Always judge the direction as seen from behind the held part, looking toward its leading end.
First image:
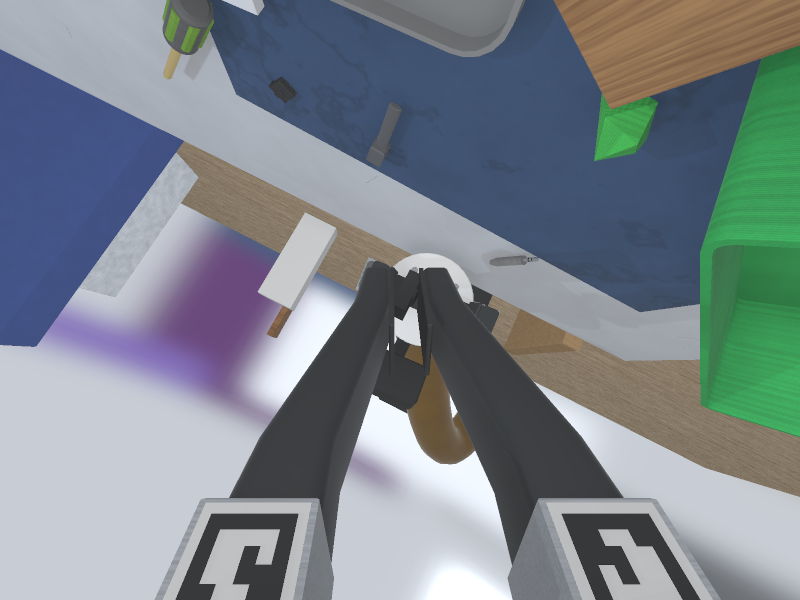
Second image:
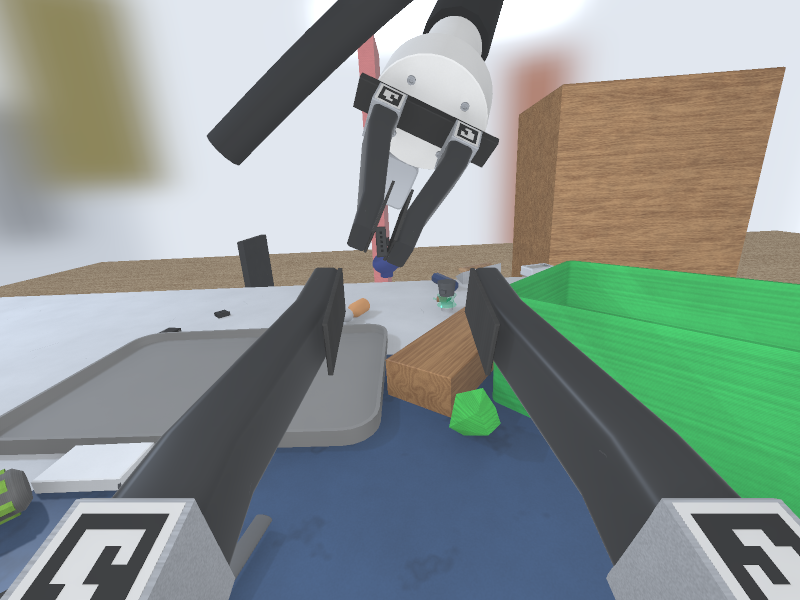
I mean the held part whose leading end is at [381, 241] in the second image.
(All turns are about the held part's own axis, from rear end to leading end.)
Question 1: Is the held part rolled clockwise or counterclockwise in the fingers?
Clockwise

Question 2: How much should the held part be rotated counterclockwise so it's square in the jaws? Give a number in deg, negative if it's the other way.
26
